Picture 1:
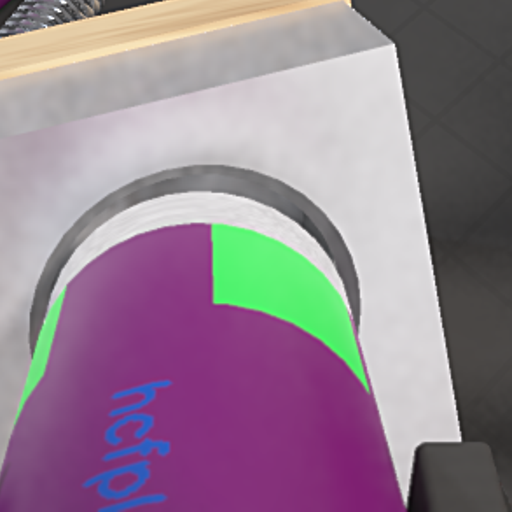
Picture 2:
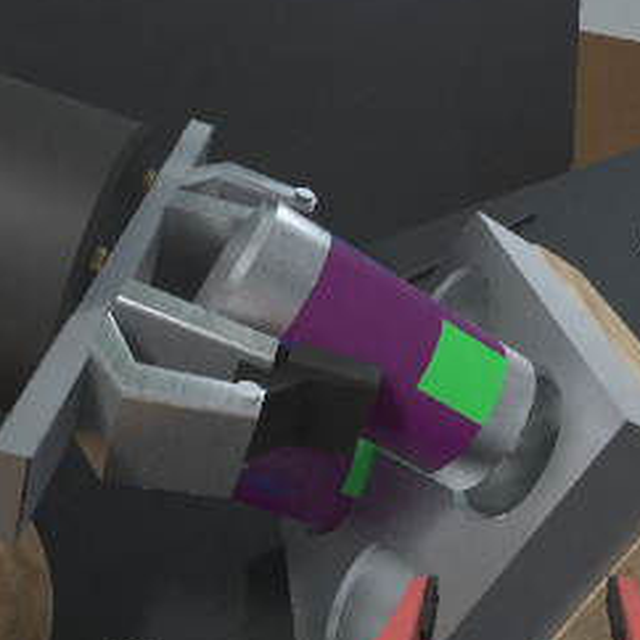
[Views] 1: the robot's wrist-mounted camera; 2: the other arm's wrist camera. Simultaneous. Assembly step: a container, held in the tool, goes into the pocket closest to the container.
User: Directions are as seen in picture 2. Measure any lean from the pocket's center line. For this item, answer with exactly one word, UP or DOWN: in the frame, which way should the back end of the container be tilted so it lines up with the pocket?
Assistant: DOWN
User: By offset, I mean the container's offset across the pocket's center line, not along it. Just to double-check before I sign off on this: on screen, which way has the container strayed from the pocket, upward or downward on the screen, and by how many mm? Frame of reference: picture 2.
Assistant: Upward, 2 mm
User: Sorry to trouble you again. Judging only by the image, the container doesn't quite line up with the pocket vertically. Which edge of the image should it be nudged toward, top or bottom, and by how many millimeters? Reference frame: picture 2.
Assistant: Bottom, 2 mm
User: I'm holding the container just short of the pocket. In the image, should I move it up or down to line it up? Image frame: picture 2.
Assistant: down
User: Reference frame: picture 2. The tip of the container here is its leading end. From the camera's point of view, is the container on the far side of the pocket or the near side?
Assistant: The near side
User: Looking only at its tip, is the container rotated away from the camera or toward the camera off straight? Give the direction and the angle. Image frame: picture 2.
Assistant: Toward the camera, 6°
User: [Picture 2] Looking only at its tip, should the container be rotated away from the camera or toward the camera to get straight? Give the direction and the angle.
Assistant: Away from the camera, 6°
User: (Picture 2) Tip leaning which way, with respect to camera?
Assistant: Toward the camera.
